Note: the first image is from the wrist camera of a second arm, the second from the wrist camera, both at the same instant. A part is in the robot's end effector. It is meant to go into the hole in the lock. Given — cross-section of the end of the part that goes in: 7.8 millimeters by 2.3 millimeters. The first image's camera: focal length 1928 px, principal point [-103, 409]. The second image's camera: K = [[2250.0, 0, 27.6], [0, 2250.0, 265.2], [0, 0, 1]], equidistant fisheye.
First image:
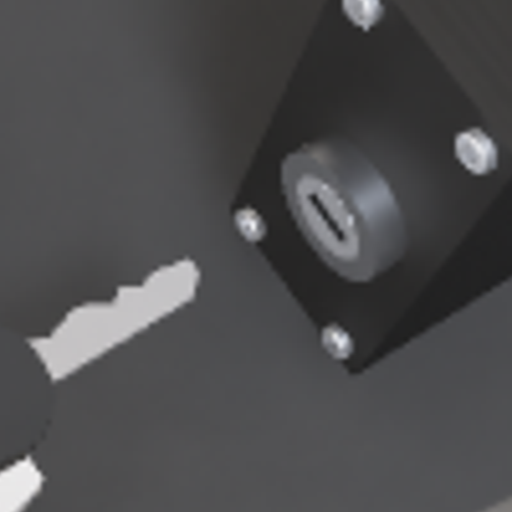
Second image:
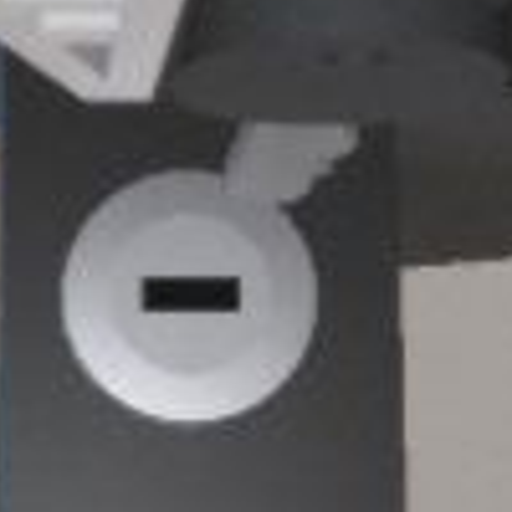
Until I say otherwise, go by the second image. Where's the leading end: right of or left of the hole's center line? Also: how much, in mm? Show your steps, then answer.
Leading end at [273, 188], hole at [190, 294]
Gap along the axis ≈ 19.2 mm
Pushed straight in, it lands at [249, 235]
Its miss has a component of 60.3 px right
Scale that way ≈ 11.73 px/mm
Offset = 60.3 / 11.73 = 5.1 mm
Answer: Right, 5.1 mm
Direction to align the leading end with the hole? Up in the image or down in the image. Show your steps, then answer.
Leading end at [273, 188], hole at [190, 294]
Gap along the axis ≈ 19.2 mm
Pushed straight in, it lands at [249, 235]
Its miss has a component of 59.0 px up in the image
Scale that way ≈ 11.6 px/mm
Offset = 59.0 / 11.6 = 5.1 mm
Answer: Down
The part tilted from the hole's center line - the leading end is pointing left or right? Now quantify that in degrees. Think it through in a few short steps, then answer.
Leading end at [273, 188]
30 mm back along its center line: [323, 88]
If it were straight, that would be at [323, 88]
The difference has a component of 0.0 px right
At about 15.5 px/mm, that's 0.0 / 15.5 = 0.0 mm
Its tail end leans asin(0.0 / 30) = 0° that way
Answer: 0°
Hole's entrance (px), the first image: [327, 218]
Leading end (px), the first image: [192, 268]
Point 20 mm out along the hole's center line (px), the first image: [214, 287]
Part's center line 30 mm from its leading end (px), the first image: [21, 372]
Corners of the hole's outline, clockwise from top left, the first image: [312, 190], [347, 237], [342, 245], [308, 198]
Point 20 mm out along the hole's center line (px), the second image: [209, 251]
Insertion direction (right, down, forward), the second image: [0.00, 0.18, 0.98]
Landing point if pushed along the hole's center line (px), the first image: [299, 203]
